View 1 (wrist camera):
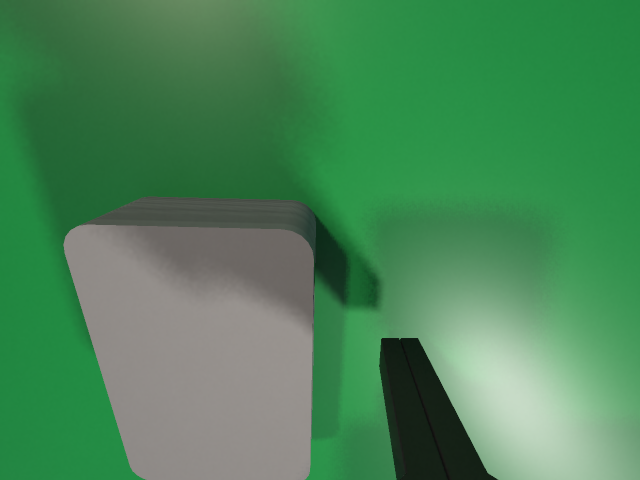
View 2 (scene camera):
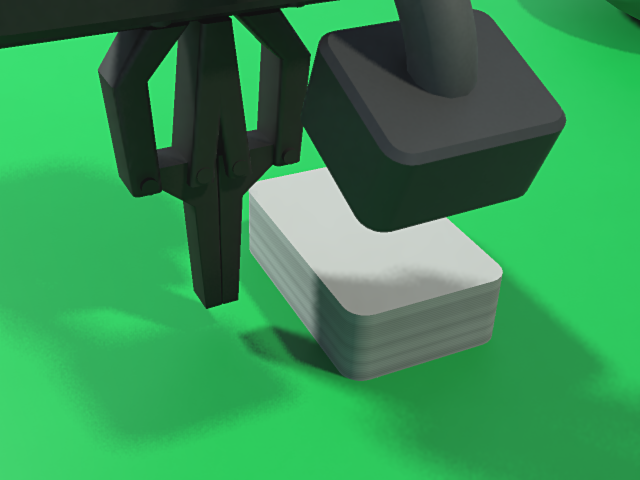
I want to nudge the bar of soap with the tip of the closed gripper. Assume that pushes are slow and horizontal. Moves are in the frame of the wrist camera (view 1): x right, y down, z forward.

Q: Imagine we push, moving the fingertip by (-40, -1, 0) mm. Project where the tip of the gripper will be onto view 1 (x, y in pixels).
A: (258, 349)

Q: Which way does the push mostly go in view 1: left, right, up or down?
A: left

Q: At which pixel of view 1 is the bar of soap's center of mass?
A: (221, 346)

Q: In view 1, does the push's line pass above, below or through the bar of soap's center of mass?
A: Through it

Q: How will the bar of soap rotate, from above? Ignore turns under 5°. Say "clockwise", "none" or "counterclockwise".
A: none

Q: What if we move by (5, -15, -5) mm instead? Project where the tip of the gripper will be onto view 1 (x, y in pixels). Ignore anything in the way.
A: (422, 304)
